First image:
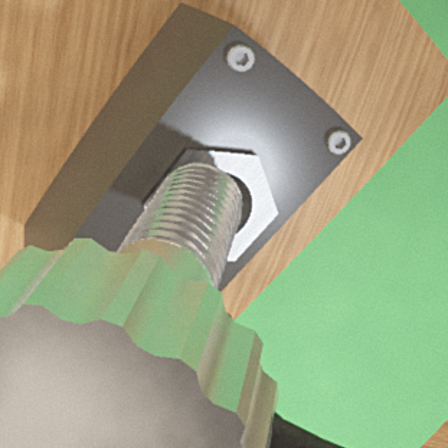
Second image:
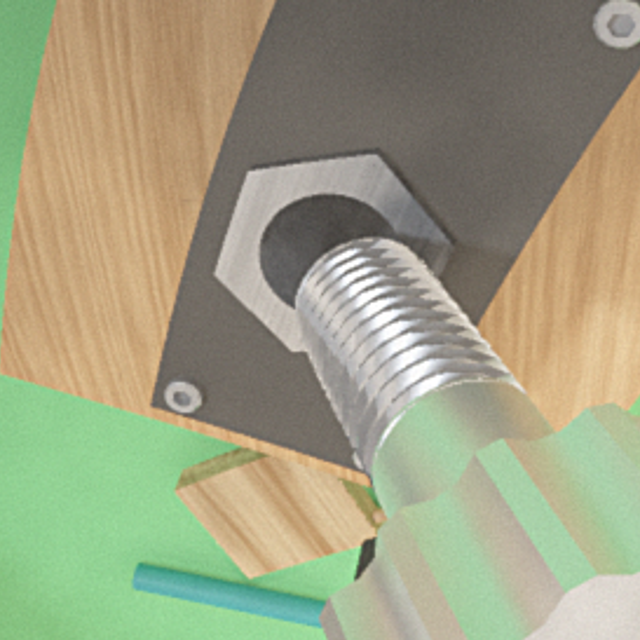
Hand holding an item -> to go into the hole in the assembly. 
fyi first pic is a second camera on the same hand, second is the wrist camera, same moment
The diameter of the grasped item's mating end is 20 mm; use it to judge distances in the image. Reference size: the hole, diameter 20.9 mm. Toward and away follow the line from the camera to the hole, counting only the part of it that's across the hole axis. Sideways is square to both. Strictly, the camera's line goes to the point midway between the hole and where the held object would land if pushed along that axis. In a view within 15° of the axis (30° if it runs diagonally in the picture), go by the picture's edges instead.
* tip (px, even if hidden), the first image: (202, 199)
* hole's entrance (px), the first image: (213, 208)
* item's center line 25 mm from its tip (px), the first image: (178, 248)
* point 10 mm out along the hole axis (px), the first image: (224, 227)
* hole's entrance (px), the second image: (329, 259)
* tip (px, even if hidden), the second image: (362, 299)
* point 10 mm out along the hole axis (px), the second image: (314, 295)
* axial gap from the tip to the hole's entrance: 0.0048 m
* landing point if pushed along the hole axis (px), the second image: (368, 282)
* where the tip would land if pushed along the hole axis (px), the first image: (197, 191)

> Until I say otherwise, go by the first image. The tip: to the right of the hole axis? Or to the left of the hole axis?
left

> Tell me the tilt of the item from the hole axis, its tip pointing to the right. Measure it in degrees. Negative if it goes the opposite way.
21

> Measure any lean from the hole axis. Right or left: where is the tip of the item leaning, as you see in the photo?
right

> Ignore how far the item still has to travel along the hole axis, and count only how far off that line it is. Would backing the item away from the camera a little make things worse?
No

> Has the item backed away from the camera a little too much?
No

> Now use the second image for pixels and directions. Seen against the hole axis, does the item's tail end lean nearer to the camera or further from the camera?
nearer

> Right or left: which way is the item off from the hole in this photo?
It's off to the right.

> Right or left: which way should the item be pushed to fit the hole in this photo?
It should be pushed to the left.

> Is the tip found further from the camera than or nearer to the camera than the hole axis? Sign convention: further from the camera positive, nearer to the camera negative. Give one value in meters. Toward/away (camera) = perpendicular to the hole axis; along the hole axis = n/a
0.0017

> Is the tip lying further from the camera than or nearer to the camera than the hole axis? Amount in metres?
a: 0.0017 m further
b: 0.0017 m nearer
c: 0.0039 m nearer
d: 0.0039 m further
a
